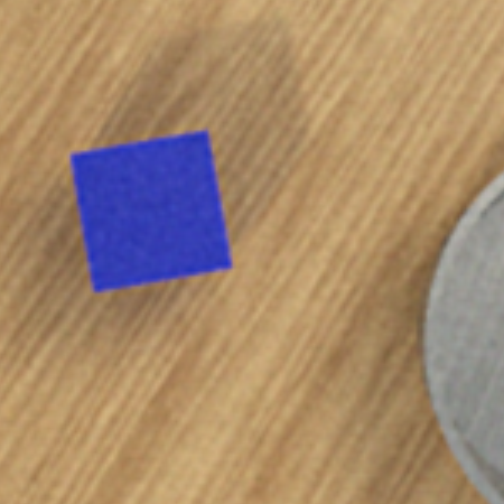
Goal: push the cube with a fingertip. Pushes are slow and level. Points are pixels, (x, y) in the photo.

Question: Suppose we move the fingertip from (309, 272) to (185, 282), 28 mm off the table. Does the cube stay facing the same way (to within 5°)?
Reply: No
